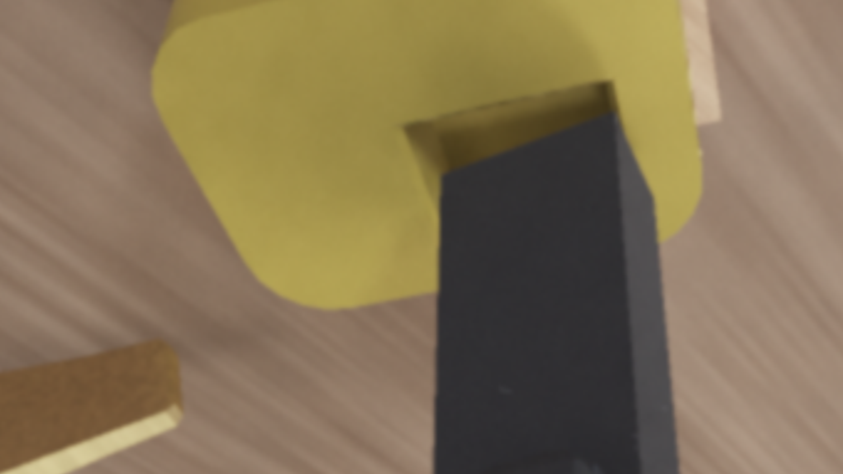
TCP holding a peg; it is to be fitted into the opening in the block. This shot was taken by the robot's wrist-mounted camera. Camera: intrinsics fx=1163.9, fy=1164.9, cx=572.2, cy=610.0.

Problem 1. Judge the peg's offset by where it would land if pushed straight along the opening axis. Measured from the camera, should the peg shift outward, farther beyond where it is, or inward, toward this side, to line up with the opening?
Outward
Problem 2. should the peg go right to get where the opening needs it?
no
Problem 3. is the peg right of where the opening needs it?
yes
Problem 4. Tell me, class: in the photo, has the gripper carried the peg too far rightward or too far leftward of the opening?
It has carried it too far rightward.
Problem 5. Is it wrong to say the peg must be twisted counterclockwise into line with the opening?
Yes
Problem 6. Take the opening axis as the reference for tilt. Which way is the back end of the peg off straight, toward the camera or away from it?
Away from the camera, by 6°.
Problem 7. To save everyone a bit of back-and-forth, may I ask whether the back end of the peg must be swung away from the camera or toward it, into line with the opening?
Toward
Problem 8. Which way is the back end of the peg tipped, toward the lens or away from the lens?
Away from the lens
